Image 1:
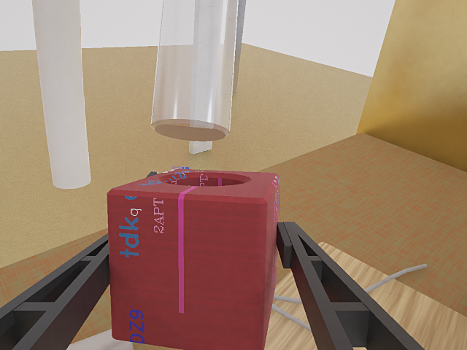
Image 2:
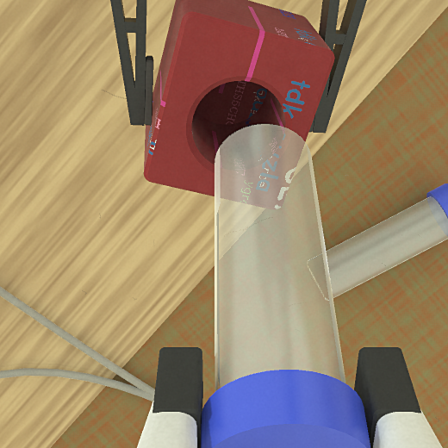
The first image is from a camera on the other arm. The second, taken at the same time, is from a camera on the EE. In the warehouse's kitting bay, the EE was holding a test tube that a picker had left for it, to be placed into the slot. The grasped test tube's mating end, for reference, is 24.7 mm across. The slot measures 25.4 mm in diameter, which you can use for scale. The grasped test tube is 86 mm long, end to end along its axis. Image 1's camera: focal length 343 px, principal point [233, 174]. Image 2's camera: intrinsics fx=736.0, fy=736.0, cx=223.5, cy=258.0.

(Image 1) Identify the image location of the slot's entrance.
[205, 178]

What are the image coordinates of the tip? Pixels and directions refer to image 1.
[190, 133]

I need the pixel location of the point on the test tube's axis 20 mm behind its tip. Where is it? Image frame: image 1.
[195, 72]

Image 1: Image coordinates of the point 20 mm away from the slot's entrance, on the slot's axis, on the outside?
[205, 112]

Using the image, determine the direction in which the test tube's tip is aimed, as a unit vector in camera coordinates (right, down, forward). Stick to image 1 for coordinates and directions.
[-0.06, 0.99, -0.12]

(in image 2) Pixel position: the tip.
[262, 162]

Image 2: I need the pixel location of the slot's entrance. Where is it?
[239, 129]

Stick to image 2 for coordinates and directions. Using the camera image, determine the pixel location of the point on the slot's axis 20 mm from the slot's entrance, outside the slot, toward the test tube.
[247, 158]

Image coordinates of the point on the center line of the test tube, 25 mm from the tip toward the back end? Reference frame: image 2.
[268, 229]

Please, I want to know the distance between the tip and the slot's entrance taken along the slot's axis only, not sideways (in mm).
14

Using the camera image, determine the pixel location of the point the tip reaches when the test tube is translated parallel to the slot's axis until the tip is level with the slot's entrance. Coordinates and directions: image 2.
[256, 142]

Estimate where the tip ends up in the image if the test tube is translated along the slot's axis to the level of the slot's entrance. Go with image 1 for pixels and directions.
[190, 176]

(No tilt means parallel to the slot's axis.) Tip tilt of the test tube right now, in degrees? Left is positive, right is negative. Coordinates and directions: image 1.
+4°

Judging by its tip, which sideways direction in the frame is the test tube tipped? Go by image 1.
Left

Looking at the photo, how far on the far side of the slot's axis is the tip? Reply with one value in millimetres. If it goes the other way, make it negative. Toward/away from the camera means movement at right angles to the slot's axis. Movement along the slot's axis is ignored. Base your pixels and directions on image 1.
4

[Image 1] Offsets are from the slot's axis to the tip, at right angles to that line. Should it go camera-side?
Yes.

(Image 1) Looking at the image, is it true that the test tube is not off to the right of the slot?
Yes

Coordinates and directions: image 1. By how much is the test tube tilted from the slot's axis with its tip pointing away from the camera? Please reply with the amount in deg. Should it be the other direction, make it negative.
-15

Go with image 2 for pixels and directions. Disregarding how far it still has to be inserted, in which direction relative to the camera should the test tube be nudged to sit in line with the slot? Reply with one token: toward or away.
toward

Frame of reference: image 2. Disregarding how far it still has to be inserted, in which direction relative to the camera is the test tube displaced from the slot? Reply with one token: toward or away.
away
